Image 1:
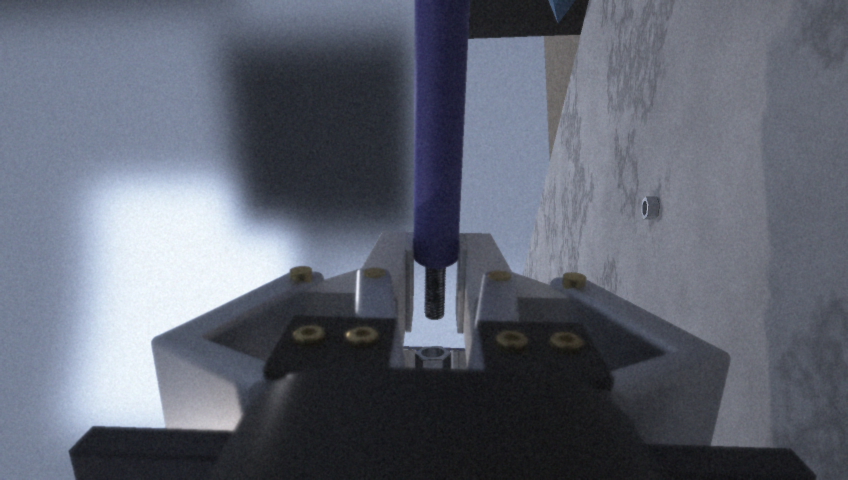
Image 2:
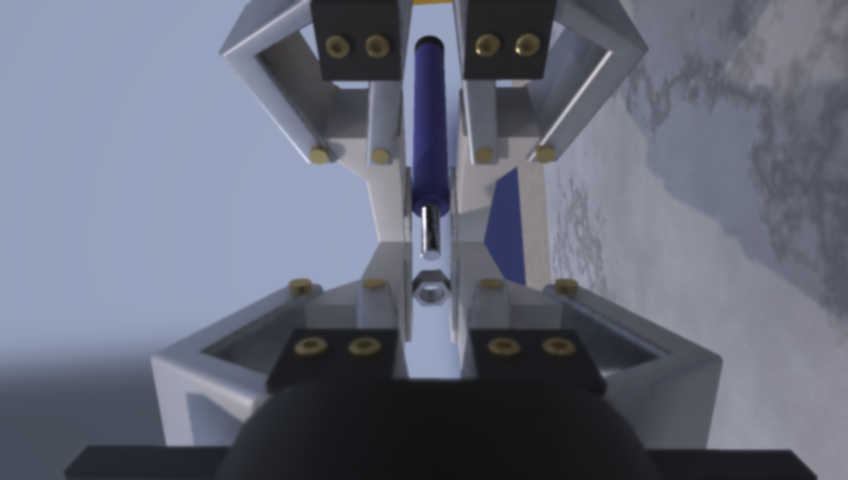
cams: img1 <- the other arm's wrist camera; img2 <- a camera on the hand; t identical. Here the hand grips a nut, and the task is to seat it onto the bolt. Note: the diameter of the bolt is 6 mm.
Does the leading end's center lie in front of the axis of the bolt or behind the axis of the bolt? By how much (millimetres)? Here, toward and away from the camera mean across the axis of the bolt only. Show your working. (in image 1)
Image 1: leading end at (432, 352), bolt at (434, 314)
Image 2: leading end at (430, 281), bolt at (431, 255)
Let g be the gap along the axis, d the offset away from image 1's camera, and s the offset to the right in image 1
s ≈ -0.2 mm
In image 1 it looks 11.0 mm out along the axis: 0.84 g - 0.55 d = 11.0
In image 2 it looks 7.2 mm out along the axis: 0.83 g + 0.56 d = 7.2
Solving: g = 10.9 mm, d = -3.3 mm
Answer: In front, 3.3 mm
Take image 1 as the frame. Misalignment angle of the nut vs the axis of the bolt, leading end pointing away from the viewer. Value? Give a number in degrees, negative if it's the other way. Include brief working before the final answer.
Leading end at (432, 352)
10 mm back along its center line: (433, 383)
If it were straight, that would be at (432, 379)
The difference has a component of 5.0 px toward the viewer
At about 2.23 px/mm, that's 5.0 / 2.23 = 2.2 mm
Its back end leans asin(2.2 / 10) = 13° that way, so its leading end points away from the viewer
Answer: 13
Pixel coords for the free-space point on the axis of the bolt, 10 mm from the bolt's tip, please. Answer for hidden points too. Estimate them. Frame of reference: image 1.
(433, 343)
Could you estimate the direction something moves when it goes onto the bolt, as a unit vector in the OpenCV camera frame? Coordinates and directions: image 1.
[0.01, -0.90, -0.43]
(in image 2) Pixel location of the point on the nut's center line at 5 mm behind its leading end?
(431, 294)
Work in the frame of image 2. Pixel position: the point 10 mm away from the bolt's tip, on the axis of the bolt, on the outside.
(431, 284)
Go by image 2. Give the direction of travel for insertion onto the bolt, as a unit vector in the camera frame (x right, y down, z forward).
[0.01, -0.81, 0.58]
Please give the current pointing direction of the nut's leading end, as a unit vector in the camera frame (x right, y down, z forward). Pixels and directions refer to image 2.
[-0.04, -0.66, 0.75]
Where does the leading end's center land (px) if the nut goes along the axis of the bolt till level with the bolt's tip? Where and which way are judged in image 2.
(430, 249)
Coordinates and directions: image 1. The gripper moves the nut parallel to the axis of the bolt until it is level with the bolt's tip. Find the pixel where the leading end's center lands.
(433, 321)
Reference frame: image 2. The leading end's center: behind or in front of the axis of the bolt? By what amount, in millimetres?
In front, 3.3 mm
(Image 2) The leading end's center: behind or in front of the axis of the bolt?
In front
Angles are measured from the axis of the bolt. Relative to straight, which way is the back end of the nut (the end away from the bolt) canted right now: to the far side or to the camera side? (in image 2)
Camera side
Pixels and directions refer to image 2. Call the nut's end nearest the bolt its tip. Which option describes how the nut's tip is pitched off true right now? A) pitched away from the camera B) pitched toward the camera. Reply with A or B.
A
